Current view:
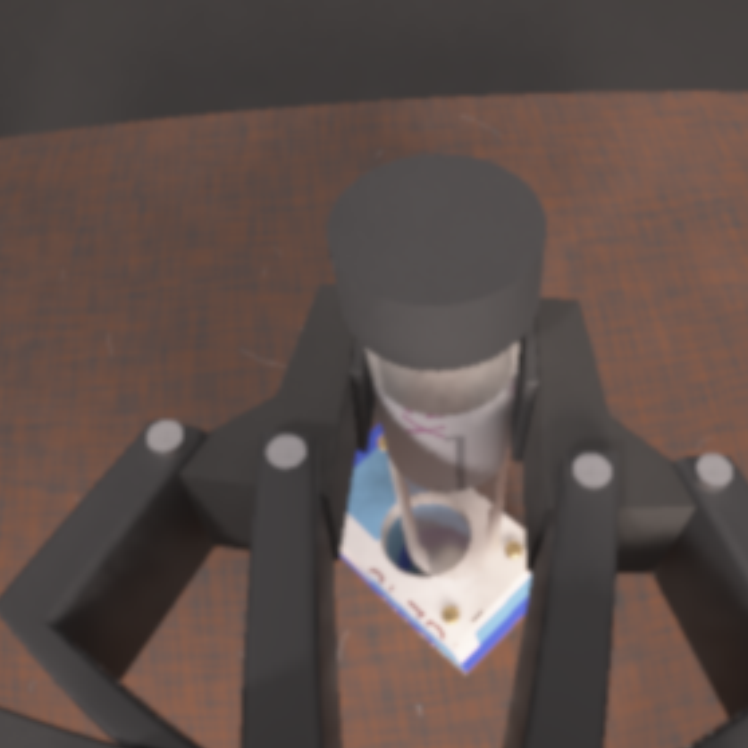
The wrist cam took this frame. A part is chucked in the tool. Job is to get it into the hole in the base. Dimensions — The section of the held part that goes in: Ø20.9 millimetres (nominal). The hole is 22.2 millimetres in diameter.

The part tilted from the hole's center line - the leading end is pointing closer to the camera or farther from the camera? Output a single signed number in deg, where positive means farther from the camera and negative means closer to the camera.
-1
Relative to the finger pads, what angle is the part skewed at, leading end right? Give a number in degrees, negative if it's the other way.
4
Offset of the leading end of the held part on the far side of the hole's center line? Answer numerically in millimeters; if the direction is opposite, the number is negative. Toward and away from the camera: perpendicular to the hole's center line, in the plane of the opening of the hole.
-6
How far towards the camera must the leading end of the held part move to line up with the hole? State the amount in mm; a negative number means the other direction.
-6
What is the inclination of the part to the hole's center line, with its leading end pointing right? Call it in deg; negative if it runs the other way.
-5
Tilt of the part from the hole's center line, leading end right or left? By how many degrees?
left, 5°
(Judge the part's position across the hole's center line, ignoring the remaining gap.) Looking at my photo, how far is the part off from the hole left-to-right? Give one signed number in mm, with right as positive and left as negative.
+6 mm
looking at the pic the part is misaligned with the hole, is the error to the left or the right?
to the right
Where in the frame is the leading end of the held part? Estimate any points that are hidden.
x=453, y=538
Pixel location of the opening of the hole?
x=425, y=534
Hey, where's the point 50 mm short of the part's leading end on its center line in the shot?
x=447, y=431
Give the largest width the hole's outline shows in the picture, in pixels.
92 px
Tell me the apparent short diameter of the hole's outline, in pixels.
84 px
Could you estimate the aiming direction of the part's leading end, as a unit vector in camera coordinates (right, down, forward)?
[0.02, 0.71, 0.70]
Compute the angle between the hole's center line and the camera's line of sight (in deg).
20°
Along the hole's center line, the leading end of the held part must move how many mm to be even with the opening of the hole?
9 mm
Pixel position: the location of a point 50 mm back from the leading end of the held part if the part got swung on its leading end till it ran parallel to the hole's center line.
x=425, y=441
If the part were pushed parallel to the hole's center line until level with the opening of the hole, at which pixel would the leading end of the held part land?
x=456, y=550
